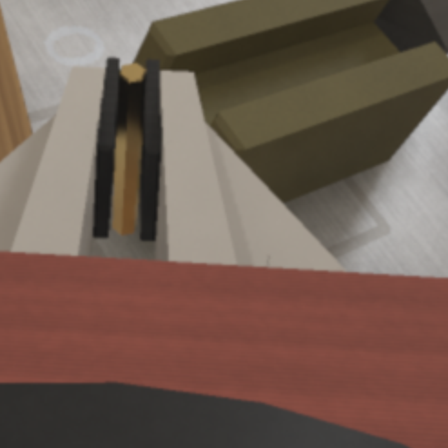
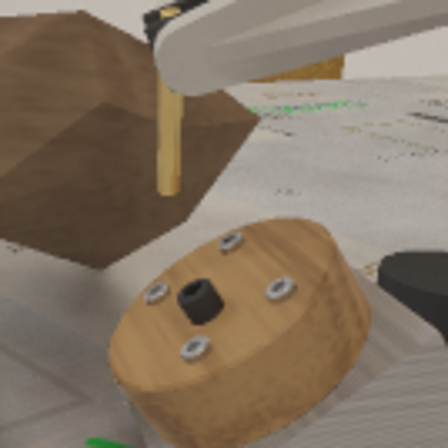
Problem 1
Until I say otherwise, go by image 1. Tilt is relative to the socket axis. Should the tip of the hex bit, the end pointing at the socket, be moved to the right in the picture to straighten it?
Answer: No
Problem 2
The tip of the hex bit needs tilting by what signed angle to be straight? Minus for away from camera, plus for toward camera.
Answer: +32°
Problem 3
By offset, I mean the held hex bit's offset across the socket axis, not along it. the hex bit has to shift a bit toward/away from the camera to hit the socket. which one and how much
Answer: away, 5.7 mm
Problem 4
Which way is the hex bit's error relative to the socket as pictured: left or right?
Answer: Right
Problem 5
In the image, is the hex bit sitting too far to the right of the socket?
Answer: Yes
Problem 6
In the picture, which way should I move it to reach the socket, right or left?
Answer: left
